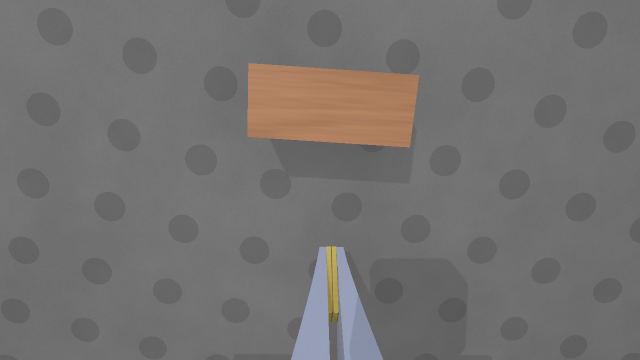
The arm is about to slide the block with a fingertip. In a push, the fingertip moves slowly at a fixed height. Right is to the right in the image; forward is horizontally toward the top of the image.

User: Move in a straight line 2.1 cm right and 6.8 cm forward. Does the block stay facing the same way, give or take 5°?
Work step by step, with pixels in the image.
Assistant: The push goes from (330, 251) to (387, 87).
In the image, it goes mostly up.
The center of mass is at (329, 105).
The push's line passes right of the center of mass.
Pushing up, right of the center of mass, turns it counterclockwise.
Answer: No.
